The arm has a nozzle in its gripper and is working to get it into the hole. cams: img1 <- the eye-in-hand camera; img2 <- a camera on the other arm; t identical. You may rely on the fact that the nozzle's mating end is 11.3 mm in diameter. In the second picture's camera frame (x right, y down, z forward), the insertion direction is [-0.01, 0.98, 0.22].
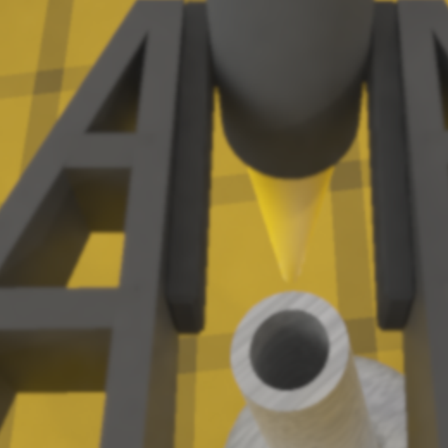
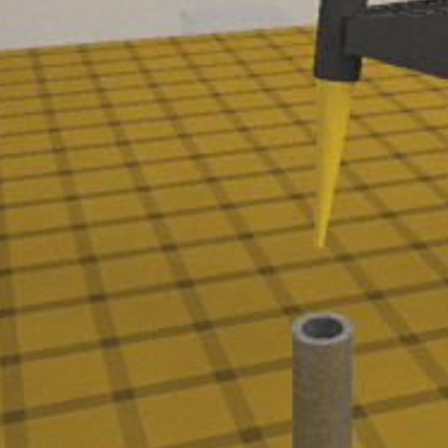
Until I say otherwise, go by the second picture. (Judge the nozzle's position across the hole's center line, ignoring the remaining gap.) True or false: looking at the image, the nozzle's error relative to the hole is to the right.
False
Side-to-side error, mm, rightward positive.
-1.0 mm
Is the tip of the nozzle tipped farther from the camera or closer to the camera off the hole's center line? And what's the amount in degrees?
Closer, 11°
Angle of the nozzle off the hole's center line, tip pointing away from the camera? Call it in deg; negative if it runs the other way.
-11
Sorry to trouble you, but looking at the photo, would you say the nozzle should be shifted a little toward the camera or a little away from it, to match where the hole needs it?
toward
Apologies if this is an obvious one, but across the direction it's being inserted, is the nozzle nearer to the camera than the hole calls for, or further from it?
further
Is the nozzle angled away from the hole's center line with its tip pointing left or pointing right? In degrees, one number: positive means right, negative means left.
-6
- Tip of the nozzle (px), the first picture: [290, 274]
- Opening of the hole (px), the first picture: [289, 349]
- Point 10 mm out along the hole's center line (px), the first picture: [279, 320]
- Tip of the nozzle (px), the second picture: [319, 246]
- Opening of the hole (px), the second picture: [322, 328]
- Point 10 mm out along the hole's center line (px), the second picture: [322, 297]
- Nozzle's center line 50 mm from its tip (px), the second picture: [336, 76]
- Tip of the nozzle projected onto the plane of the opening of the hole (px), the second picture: [319, 321]
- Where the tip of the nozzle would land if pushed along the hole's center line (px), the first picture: [314, 347]
